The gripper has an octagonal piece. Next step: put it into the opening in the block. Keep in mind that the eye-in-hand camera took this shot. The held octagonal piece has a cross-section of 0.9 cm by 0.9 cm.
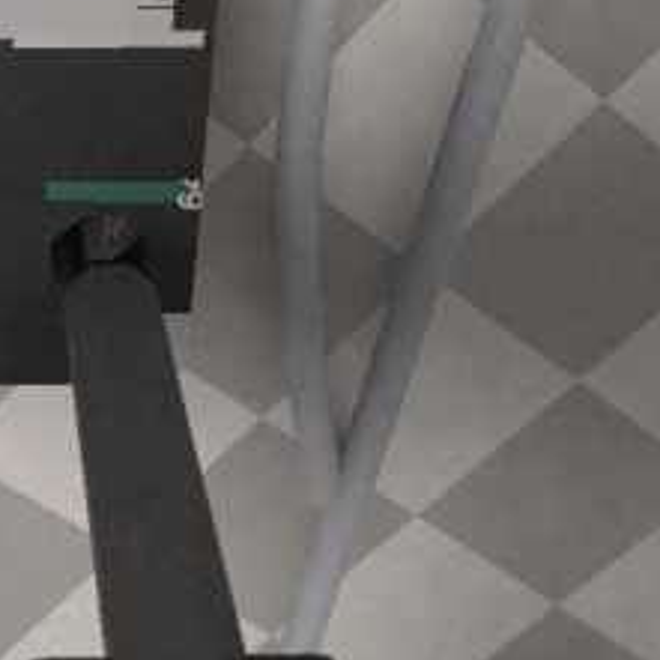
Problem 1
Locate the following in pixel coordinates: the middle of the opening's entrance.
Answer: (100, 258)
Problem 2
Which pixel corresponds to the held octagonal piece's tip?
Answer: (109, 302)
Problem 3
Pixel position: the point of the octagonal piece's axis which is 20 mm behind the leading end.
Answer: (136, 447)
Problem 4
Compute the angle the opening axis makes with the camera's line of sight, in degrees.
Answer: 35 degrees
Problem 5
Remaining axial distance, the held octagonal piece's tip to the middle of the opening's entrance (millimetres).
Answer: 7.3 mm
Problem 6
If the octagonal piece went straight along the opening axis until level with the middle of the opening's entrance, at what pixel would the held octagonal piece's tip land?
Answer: (101, 260)
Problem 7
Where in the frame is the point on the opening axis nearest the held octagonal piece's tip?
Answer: (107, 300)
